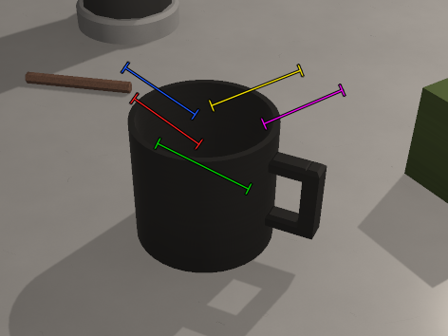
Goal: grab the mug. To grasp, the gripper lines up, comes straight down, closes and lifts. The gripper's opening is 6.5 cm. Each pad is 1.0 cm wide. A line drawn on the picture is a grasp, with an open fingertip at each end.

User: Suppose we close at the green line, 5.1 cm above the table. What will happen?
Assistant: A finger hits the mug on the way in.
